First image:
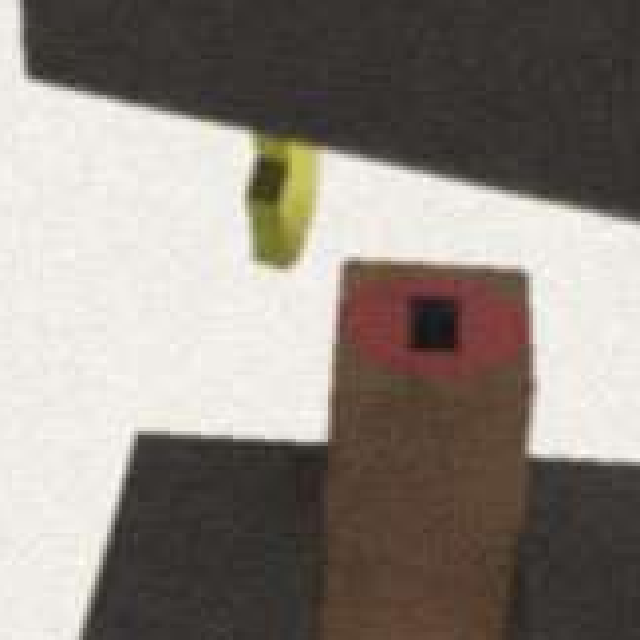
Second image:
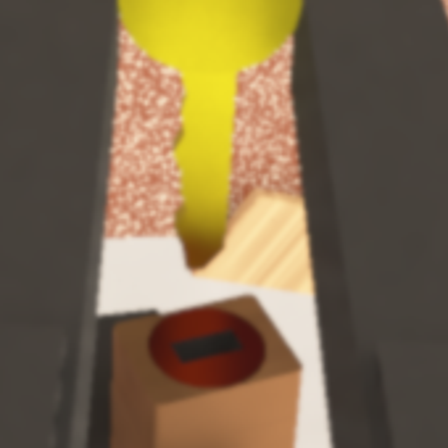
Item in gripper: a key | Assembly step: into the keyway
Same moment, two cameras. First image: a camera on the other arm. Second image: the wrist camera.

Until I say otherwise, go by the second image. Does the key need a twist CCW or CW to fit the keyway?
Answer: It needs a 23° twist CCW.
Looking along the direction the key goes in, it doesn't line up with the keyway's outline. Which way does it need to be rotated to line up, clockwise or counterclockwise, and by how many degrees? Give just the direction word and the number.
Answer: counterclockwise 23
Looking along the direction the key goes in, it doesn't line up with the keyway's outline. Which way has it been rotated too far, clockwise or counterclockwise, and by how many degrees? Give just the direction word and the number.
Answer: clockwise 23
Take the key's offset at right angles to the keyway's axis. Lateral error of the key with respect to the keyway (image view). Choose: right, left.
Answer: Left
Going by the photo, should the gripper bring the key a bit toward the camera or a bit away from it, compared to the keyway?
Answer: A bit toward the camera, 11 mm.
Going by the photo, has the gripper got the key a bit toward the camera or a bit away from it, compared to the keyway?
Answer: A bit away from the camera, 11 mm.
